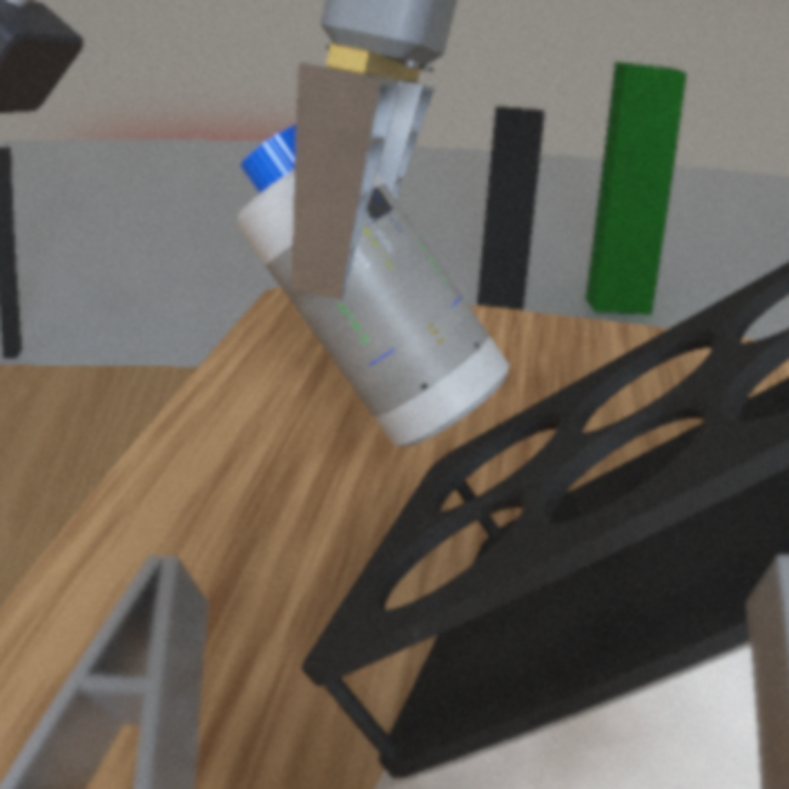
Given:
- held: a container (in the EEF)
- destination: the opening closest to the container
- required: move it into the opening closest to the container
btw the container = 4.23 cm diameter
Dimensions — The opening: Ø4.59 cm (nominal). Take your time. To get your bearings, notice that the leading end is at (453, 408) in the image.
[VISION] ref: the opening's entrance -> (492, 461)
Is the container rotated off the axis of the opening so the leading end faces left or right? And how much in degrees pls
0°
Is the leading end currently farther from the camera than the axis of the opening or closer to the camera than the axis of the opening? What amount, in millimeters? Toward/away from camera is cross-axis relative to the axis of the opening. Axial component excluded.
Can't tell exactly from this view: somewhere between 8.0 mm closer and 4.0 mm farther. I'd look again from closer, or from another side.
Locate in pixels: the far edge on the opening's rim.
(482, 447)
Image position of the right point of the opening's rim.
(553, 418)
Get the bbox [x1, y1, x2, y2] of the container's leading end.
[401, 371, 506, 446]
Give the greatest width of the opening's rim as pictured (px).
150 px
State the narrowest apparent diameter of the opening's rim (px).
36 px
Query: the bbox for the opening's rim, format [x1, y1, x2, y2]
[430, 416, 555, 507]
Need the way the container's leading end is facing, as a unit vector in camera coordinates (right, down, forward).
[0.56, 0.80, 0.21]
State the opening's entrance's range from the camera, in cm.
31.9 cm
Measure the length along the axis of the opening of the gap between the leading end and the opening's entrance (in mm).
20.0 mm
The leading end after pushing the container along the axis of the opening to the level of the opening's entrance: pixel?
(491, 461)
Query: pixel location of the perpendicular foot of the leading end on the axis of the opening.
(454, 408)
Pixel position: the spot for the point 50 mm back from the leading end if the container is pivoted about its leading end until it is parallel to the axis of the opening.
(358, 271)
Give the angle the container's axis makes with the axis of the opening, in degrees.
0°
